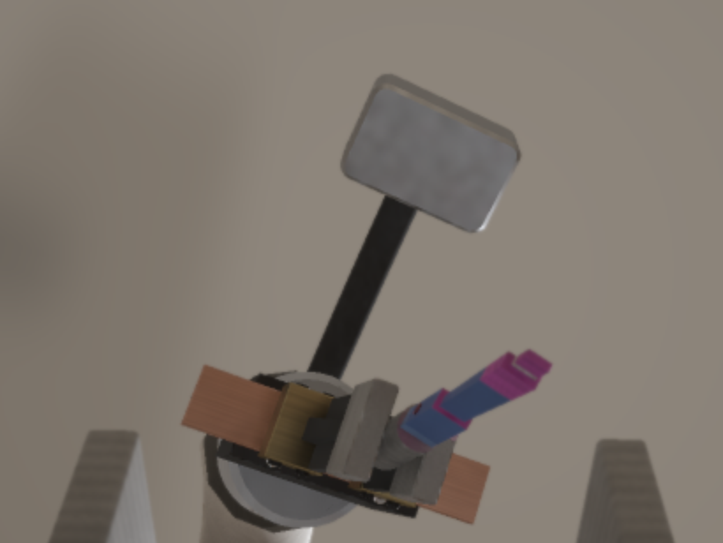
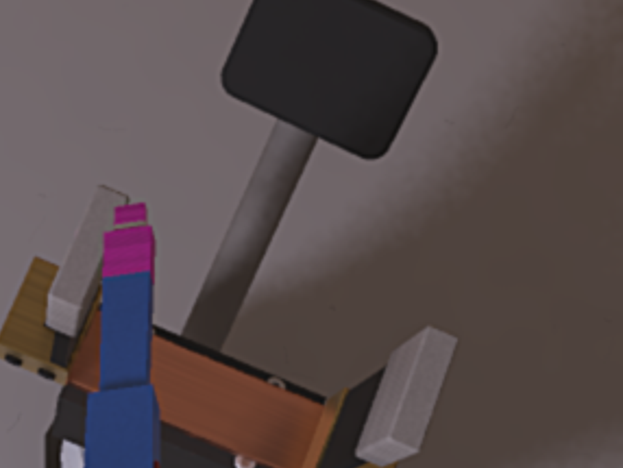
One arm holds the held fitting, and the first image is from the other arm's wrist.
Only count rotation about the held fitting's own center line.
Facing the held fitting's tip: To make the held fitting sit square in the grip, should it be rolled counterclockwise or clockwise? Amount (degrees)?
Counterclockwise, 13°
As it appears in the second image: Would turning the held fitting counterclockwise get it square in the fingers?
No
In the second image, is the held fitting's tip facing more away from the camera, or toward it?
Away
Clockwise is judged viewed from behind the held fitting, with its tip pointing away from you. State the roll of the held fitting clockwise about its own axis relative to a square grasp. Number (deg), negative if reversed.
-13
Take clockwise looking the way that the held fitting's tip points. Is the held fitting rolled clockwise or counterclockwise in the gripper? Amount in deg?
Counterclockwise, 13°
